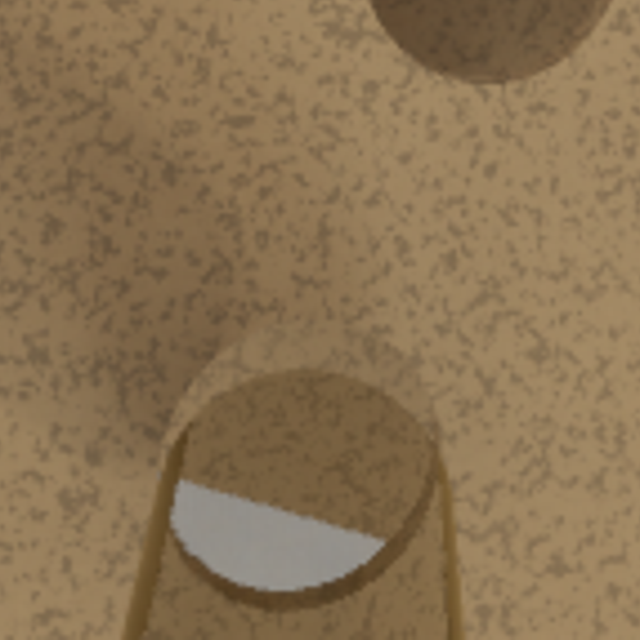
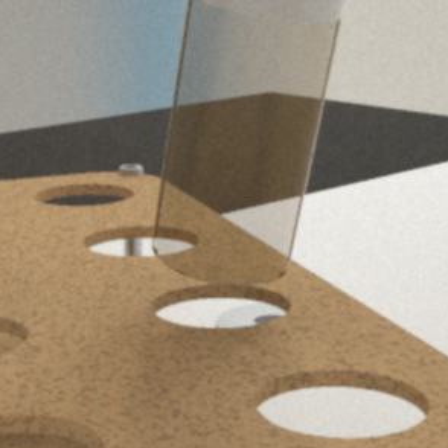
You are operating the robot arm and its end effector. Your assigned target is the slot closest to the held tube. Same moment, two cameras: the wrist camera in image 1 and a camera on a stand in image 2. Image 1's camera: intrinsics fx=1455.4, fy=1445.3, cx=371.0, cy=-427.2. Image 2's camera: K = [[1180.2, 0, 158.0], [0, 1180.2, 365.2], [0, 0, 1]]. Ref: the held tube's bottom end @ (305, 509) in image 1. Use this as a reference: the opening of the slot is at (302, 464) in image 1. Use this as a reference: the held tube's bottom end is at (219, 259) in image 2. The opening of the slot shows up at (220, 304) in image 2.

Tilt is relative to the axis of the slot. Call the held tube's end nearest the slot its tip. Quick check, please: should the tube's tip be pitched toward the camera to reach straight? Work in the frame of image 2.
Yes

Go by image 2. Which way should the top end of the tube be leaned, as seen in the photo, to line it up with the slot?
Left

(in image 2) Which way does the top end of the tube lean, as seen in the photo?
Right

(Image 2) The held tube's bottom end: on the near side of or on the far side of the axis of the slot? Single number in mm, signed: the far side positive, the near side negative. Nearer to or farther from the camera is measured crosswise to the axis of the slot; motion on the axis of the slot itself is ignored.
-2

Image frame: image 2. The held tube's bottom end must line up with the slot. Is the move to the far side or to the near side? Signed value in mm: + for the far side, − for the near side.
+2
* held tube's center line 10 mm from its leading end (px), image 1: (298, 598)
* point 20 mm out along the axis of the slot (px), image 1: (341, 616)
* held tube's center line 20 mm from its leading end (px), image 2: (239, 147)
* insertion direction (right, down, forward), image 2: [0.02, 0.93, 0.36]
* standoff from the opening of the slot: 9 mm
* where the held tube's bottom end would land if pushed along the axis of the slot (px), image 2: (219, 307)
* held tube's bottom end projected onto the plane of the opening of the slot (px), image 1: (290, 451)

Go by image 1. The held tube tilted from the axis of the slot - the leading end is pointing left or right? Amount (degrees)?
12° right

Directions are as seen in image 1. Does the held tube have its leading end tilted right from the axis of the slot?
yes

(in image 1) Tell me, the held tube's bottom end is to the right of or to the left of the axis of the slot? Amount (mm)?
1 mm left
